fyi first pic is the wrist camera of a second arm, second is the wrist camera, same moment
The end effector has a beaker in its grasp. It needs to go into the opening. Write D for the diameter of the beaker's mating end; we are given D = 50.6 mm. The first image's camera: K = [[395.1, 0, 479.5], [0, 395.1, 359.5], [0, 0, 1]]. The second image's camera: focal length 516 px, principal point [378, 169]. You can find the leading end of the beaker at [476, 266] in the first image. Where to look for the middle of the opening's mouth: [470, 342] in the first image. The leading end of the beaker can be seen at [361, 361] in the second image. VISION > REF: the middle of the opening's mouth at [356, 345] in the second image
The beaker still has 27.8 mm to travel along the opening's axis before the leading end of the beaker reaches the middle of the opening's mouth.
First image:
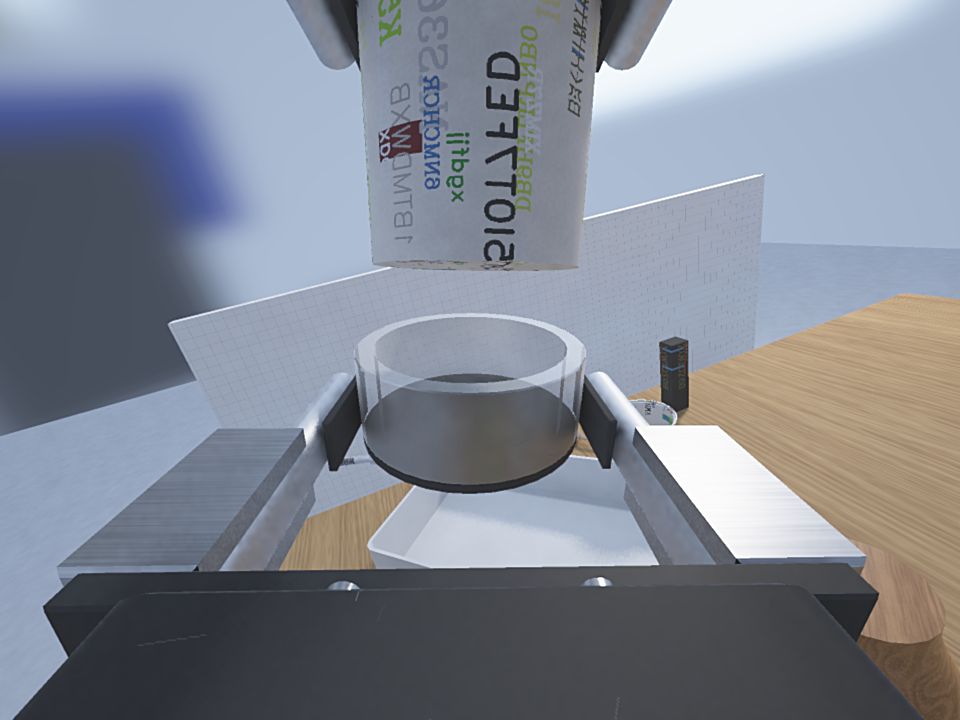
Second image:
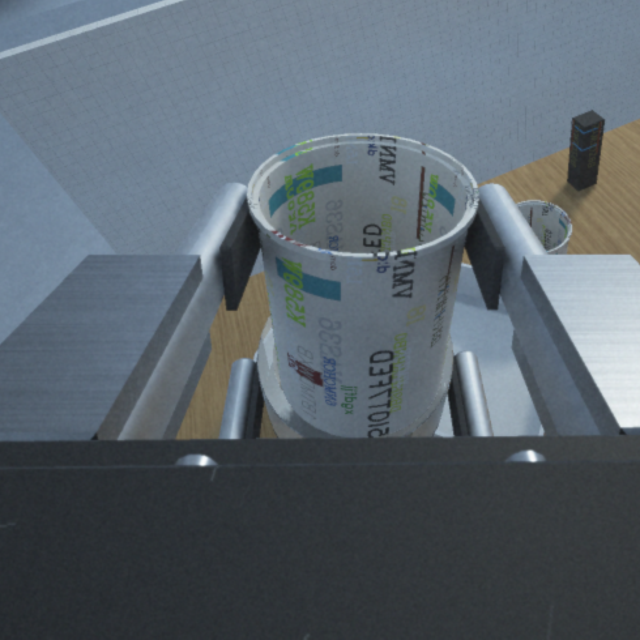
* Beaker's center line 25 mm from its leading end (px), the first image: [477, 160]
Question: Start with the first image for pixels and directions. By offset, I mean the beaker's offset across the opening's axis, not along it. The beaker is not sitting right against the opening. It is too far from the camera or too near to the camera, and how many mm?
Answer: Too near to the camera, by 21.5 mm.
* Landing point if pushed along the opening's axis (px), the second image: [361, 402]
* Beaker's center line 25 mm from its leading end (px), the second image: [362, 302]
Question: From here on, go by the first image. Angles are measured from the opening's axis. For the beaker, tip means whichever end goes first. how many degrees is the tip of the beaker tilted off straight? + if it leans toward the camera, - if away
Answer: +11°
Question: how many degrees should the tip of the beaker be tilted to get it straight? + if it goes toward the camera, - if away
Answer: -11°
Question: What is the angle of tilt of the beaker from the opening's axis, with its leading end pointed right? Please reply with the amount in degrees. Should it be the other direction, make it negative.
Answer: -1
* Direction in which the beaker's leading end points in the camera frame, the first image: [-0.01, 0.98, 0.18]
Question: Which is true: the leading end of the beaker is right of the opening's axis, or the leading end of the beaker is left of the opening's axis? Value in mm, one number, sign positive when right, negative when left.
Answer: 1.5
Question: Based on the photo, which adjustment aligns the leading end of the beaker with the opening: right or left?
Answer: Left
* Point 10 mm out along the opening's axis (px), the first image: [470, 313]
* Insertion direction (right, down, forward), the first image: [-0.01, 0.93, 0.37]
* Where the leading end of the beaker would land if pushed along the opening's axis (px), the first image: [475, 368]
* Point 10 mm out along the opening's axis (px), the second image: [355, 331]
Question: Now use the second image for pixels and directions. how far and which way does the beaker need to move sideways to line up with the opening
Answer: 1.8 mm left
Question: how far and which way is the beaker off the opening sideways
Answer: 1.8 mm right
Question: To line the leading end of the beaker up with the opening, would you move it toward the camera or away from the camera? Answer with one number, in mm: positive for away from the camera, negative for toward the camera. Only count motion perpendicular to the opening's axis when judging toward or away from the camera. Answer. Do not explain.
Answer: 21.4
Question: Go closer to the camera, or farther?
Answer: Farther.
